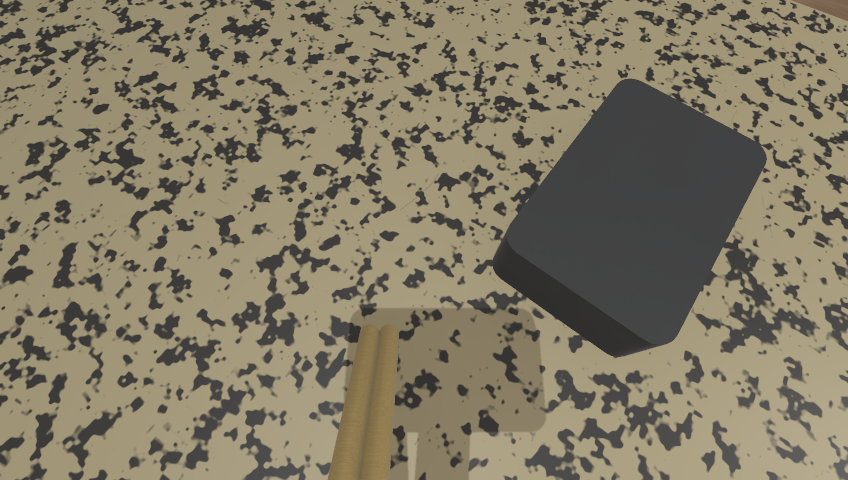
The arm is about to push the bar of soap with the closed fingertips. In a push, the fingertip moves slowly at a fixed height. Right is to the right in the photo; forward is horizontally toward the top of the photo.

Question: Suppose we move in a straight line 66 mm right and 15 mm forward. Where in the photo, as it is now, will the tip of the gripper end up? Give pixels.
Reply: (601, 284)

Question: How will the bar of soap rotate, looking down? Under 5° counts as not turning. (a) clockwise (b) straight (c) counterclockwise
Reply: c

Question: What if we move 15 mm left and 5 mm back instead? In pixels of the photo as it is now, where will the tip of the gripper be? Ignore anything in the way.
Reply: (324, 351)
